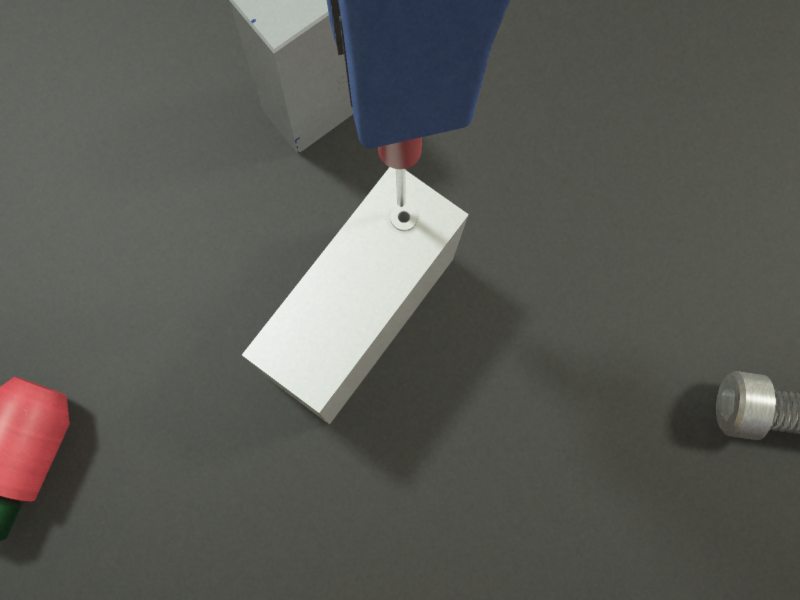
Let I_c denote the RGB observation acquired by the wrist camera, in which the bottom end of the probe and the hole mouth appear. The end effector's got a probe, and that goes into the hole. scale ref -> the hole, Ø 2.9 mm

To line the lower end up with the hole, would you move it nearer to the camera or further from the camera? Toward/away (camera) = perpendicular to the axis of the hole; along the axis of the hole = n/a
nearer

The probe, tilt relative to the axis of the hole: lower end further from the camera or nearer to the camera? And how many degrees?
0°

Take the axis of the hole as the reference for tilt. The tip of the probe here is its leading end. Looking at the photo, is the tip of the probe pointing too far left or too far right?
It's pointing too far right.

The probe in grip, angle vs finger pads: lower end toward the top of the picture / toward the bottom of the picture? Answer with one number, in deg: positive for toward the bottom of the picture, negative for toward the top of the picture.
0
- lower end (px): (401, 206)
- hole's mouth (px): (403, 216)
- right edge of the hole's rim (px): (409, 217)
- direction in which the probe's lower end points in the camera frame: [0.01, 0.22, 0.98]
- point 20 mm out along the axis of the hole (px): (406, 189)
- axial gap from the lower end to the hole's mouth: 0.0028 m
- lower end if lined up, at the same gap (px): (404, 213)
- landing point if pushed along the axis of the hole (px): (401, 210)
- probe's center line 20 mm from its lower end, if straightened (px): (404, 177)
